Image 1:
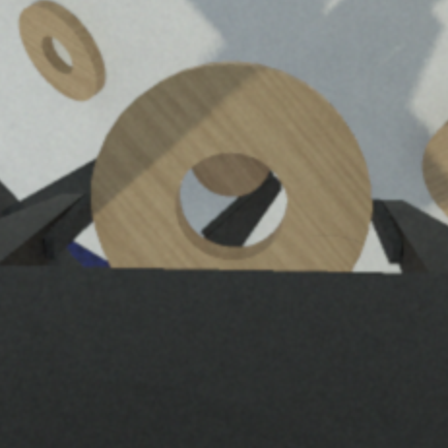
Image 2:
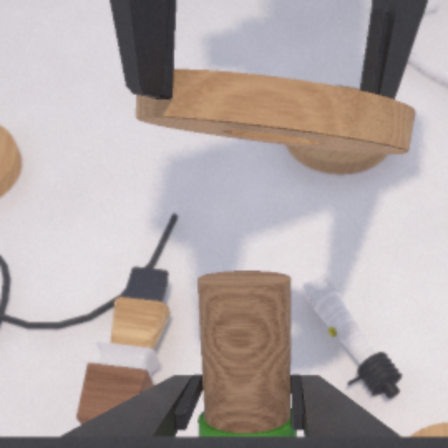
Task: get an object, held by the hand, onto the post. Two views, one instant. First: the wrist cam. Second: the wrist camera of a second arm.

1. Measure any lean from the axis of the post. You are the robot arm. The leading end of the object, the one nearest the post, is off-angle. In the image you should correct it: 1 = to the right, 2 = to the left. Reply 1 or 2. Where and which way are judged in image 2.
1

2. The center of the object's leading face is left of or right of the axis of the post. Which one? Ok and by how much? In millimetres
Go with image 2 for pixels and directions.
Right, 7 mm
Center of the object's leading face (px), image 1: [233, 197]
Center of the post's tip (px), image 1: [230, 155]
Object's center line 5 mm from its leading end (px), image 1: [232, 203]
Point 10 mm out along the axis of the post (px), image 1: [224, 161]
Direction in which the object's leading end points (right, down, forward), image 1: [0.01, -0.31, 0.95]
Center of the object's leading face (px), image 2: [273, 137]
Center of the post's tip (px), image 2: [244, 277]
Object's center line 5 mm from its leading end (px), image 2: [276, 112]
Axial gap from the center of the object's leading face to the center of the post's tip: 30 mm
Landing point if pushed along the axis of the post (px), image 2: [274, 277]
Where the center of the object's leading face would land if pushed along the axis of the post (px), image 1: [249, 174]
